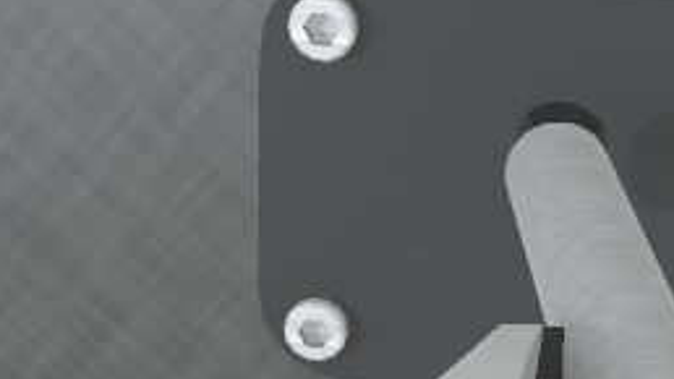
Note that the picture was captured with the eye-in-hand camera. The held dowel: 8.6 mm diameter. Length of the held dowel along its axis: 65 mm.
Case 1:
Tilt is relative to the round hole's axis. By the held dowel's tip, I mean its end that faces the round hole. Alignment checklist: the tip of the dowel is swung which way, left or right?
left
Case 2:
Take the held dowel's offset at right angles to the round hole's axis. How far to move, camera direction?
0.7 mm away from the camera.
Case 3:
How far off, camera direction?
0.7 mm too close to the camera.
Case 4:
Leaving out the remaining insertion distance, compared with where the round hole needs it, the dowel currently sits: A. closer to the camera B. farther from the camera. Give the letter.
A
